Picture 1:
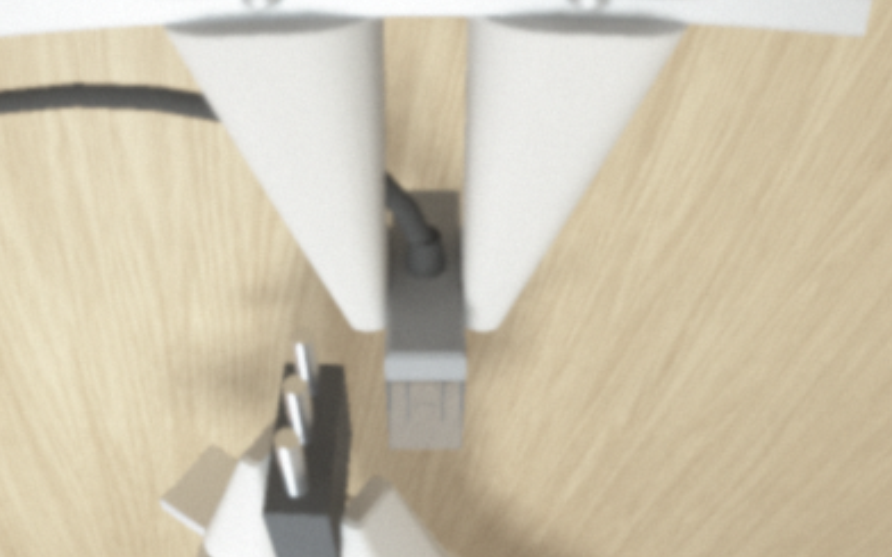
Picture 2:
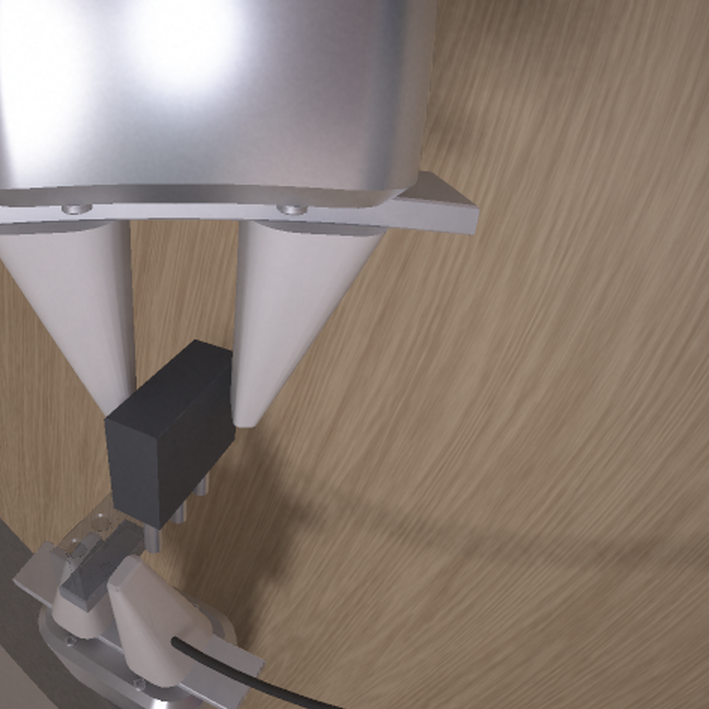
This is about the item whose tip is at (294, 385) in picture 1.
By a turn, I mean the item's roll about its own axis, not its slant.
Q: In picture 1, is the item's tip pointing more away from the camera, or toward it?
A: toward

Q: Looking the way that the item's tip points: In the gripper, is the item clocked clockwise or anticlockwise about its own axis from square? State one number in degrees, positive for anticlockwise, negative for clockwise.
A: -31

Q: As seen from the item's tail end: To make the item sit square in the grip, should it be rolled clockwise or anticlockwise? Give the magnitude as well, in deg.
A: 31° anticlockwise

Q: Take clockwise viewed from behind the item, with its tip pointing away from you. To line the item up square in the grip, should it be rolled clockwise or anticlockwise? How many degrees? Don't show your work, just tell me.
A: 31° anticlockwise
